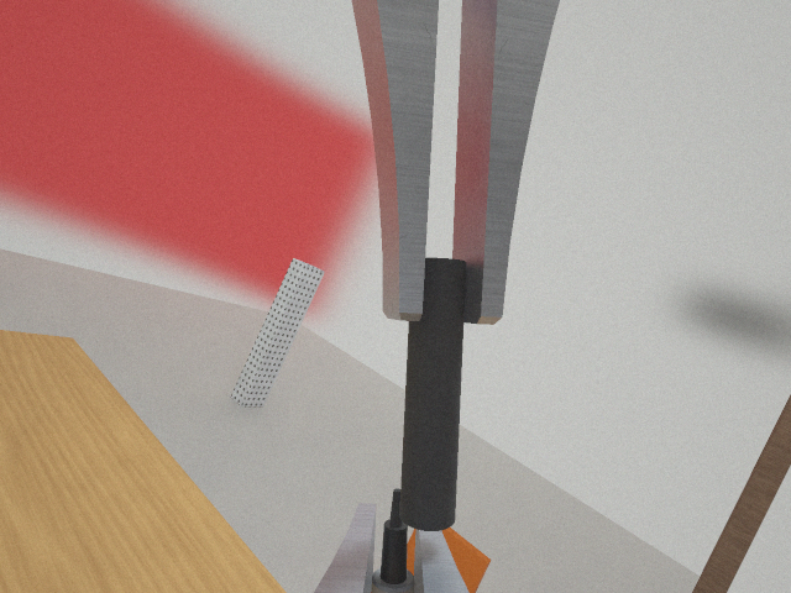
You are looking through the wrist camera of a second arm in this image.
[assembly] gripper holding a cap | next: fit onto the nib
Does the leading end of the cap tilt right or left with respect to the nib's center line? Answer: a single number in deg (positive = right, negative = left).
0
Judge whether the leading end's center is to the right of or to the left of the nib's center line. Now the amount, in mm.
right, 7 mm
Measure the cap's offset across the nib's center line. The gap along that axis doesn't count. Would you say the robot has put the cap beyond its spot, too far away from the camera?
No
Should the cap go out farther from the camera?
Yes
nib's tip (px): (397, 490)
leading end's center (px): (427, 518)
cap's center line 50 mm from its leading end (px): (438, 271)
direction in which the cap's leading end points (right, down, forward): [-0.05, 1.00, -0.03]
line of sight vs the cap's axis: 65°
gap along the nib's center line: 2 mm
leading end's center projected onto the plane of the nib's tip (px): (426, 525)
